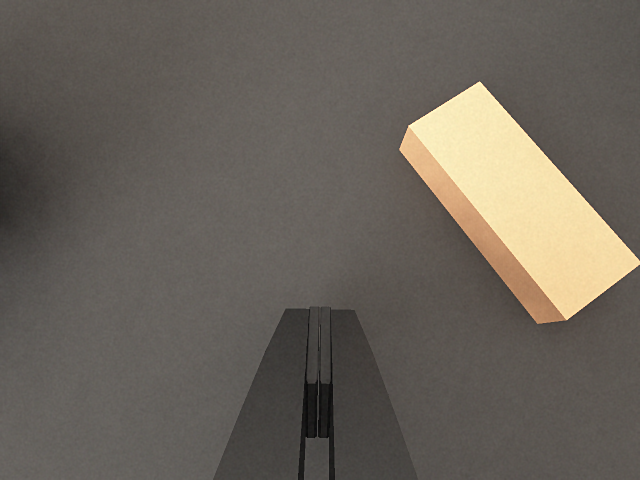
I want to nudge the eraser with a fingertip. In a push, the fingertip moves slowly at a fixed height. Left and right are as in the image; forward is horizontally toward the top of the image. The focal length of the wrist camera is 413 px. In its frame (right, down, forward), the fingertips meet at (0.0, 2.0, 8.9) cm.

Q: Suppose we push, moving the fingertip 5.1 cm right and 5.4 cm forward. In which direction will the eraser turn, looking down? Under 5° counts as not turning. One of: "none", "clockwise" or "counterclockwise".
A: clockwise

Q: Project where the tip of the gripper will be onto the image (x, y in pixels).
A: (525, 112)

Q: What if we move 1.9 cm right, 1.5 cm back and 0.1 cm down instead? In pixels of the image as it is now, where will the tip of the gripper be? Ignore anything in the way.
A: (411, 407)

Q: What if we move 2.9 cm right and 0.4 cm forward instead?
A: (451, 314)

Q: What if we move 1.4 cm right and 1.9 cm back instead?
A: (386, 428)

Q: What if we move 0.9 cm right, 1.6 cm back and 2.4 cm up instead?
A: (383, 432)

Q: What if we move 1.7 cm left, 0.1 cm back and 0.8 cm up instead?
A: (230, 337)

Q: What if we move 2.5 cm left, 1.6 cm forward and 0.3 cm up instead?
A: (204, 257)
